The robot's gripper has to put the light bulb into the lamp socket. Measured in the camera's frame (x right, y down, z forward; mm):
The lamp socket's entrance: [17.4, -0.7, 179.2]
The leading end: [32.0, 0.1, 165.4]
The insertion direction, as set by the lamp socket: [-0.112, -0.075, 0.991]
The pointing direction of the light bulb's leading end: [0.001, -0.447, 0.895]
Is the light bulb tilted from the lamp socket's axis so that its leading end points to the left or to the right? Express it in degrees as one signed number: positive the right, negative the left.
+6

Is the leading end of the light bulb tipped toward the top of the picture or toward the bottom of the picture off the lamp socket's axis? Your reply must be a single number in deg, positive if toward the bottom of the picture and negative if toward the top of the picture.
-22

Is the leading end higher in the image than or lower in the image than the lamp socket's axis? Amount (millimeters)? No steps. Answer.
0 mm

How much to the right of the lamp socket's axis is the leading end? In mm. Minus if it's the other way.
+13
